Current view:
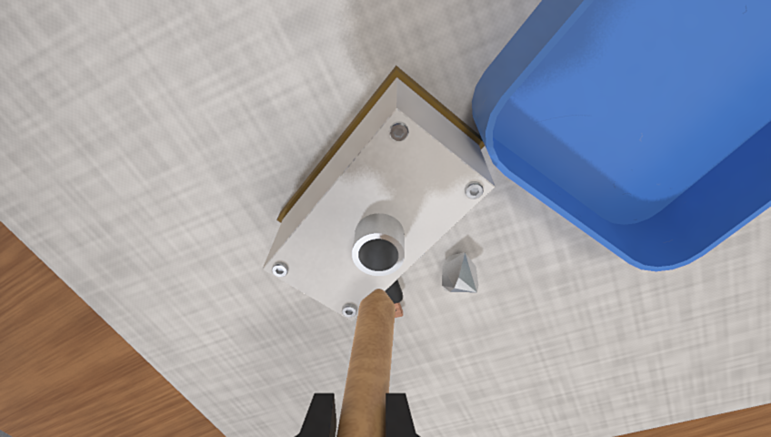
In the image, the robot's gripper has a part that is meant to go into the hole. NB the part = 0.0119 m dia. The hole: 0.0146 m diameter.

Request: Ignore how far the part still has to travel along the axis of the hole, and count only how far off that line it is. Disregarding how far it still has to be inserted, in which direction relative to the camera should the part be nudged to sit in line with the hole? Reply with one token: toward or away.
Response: toward
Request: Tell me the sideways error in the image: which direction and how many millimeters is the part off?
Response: Right, 1.1 mm
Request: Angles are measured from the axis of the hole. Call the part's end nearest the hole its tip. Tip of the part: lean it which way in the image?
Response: Left
